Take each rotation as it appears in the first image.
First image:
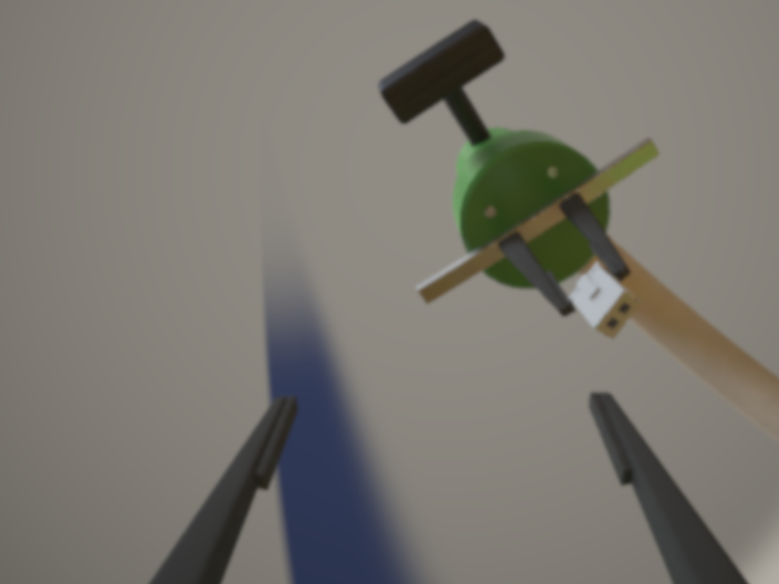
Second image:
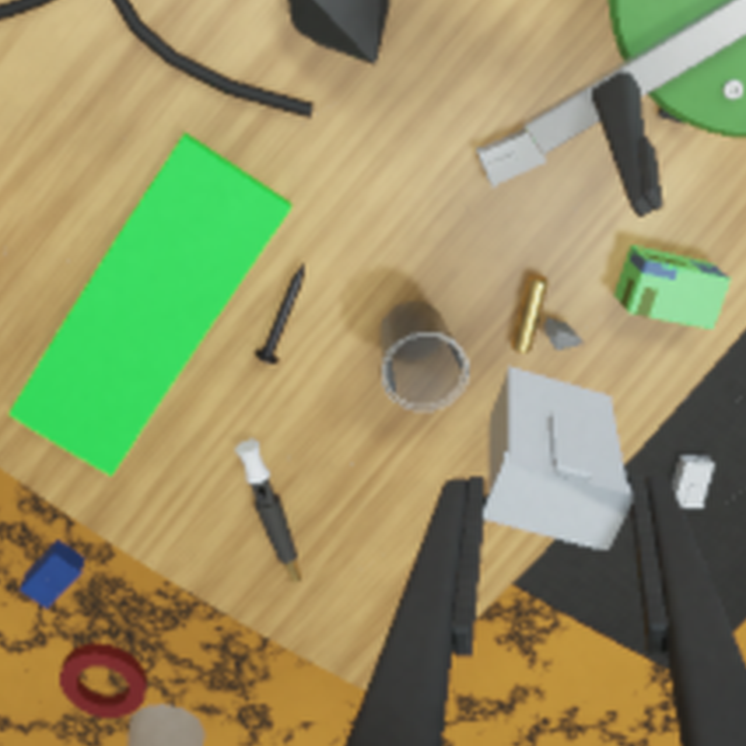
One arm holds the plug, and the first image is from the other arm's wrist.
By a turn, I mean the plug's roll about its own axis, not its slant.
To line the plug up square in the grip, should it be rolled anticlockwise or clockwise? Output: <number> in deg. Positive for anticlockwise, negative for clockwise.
-21
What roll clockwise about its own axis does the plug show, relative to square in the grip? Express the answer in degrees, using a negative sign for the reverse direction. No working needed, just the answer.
-21
